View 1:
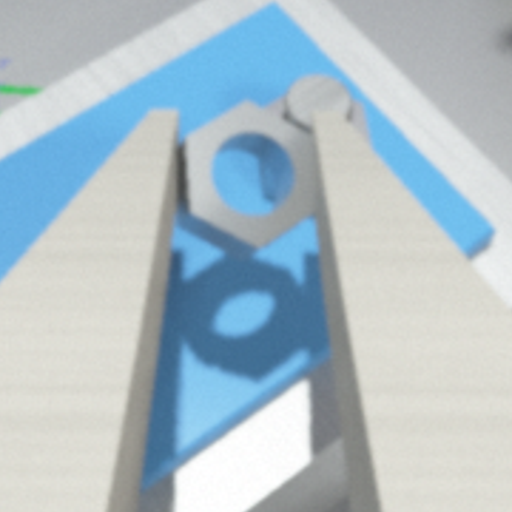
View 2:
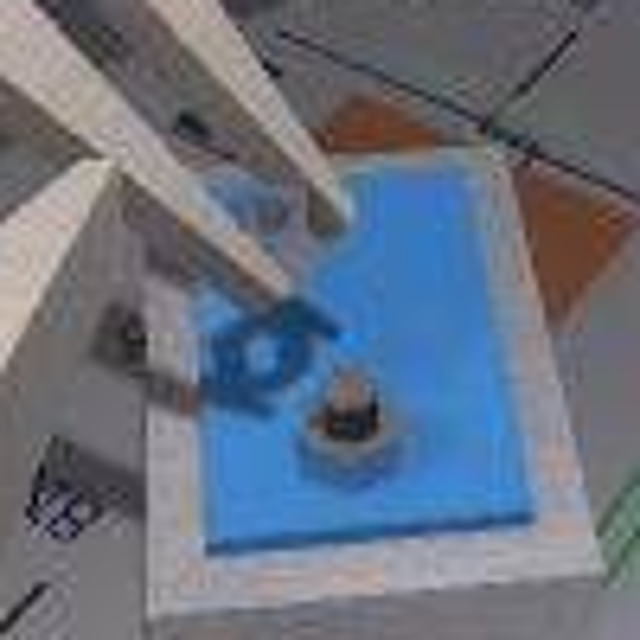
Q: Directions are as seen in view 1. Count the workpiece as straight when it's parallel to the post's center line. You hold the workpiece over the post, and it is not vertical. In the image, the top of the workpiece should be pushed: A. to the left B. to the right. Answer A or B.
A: A
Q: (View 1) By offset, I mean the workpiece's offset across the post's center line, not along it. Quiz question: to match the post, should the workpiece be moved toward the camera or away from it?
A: Away from it
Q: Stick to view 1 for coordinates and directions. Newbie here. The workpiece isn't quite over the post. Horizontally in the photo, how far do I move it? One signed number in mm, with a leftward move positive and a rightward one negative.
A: -9.9 mm
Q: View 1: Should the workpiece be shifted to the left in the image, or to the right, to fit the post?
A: It should be shifted to the right.
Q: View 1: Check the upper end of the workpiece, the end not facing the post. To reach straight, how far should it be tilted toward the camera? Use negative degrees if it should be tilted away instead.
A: -14.7°
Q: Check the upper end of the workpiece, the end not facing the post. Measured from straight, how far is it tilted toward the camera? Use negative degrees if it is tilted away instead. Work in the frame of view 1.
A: 14.7°
